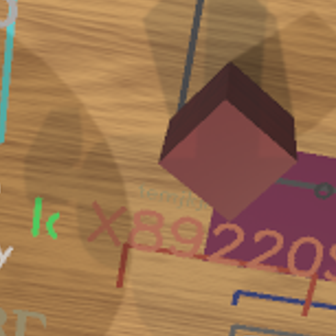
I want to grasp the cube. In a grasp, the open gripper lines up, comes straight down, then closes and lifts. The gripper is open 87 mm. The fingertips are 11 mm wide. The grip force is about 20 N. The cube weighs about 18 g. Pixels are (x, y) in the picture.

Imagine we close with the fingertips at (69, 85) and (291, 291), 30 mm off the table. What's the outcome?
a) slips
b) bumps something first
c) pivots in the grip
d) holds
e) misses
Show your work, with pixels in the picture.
Way in: clear.
Between the pads: nothing. They close 3 mm short of it.
Answer: e
